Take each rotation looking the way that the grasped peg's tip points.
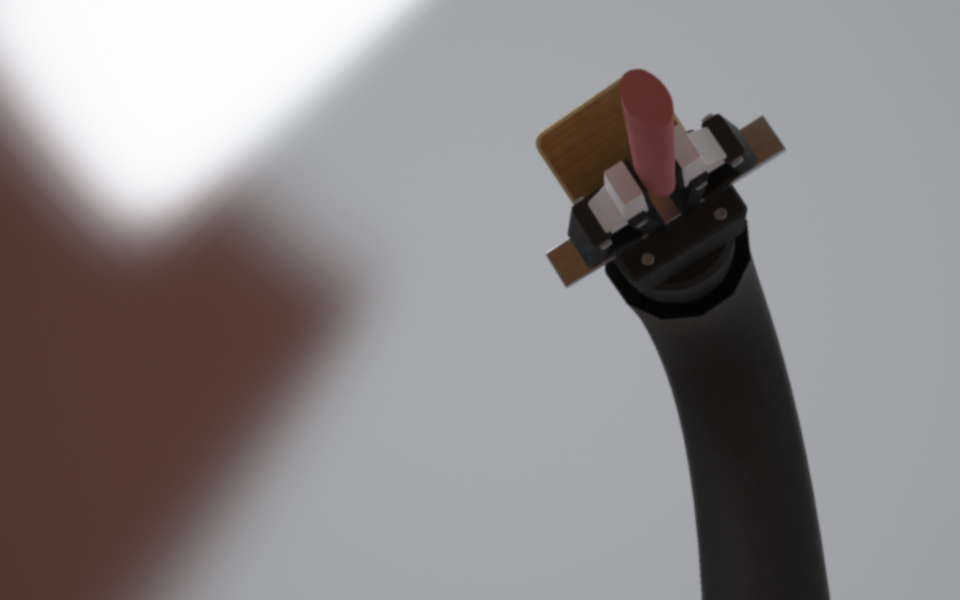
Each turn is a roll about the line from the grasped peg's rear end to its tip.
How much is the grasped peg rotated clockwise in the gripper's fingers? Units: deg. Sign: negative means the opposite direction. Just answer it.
+5
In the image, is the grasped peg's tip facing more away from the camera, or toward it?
Toward
